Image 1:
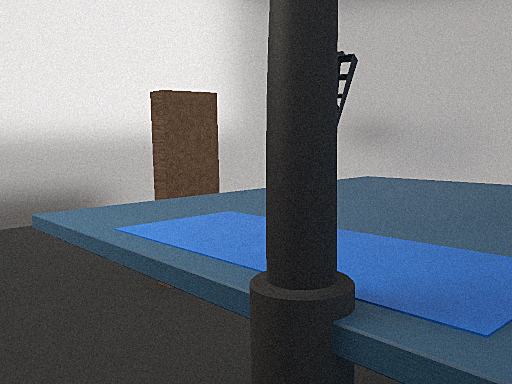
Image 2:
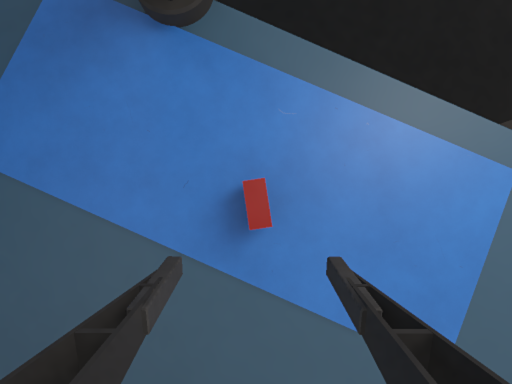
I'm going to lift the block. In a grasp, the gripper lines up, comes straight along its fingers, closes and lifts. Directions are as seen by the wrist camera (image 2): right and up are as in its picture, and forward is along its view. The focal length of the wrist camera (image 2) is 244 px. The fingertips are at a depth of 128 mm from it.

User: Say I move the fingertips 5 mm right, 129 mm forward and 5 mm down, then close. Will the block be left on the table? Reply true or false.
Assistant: true

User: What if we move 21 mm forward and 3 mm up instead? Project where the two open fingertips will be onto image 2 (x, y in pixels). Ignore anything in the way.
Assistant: [192, 249] and [316, 250]

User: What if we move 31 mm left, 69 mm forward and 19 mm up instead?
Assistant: [170, 216] and [263, 216]

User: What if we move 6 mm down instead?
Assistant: [182, 277] and [326, 278]

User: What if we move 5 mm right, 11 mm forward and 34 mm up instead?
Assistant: [196, 199] and [329, 200]

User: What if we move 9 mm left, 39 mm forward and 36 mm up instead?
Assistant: [185, 195] and [295, 196]

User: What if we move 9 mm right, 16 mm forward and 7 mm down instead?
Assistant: [206, 268] and [333, 268]

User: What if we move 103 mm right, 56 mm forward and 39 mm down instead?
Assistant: [342, 294] and [441, 295]
